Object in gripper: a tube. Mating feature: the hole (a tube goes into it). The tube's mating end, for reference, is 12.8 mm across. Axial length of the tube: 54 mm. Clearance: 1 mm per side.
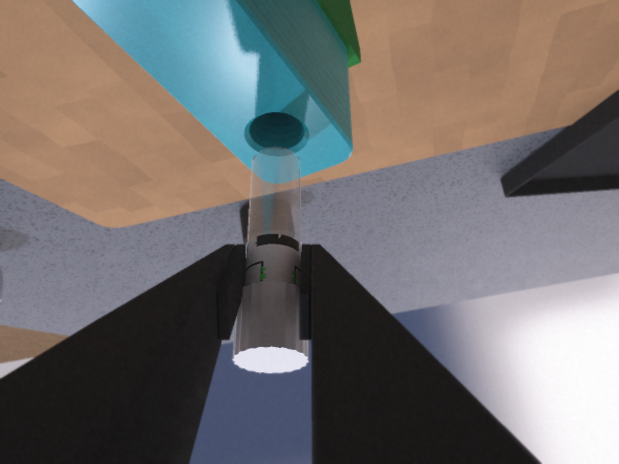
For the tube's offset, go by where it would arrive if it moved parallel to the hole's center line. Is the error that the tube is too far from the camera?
Yes
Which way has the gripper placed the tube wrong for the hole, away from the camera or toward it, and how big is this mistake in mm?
Away from the camera, 1.9 mm.
